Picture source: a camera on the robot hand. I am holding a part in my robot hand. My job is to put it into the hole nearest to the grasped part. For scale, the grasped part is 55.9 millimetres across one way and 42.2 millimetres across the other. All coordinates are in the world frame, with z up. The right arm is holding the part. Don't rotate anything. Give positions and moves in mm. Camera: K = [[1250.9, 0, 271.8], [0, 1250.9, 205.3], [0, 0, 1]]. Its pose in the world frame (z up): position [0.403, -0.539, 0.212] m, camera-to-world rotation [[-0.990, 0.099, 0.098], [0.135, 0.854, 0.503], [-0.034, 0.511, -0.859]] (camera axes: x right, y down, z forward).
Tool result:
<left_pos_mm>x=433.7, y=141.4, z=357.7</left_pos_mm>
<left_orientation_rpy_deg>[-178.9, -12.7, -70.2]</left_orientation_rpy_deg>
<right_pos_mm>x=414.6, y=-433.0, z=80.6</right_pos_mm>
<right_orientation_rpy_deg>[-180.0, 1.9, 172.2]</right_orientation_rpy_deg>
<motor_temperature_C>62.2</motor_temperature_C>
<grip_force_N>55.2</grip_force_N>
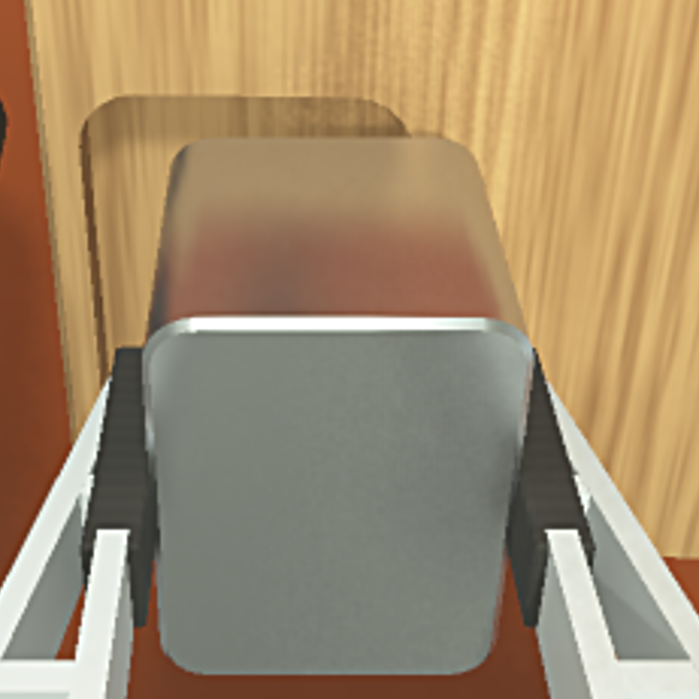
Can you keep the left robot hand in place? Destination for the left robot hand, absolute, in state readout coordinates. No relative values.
x=433.7, y=141.4, z=357.7
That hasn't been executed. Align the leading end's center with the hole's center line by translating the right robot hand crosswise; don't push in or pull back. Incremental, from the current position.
x=11.3, y=-0.3, z=0.0
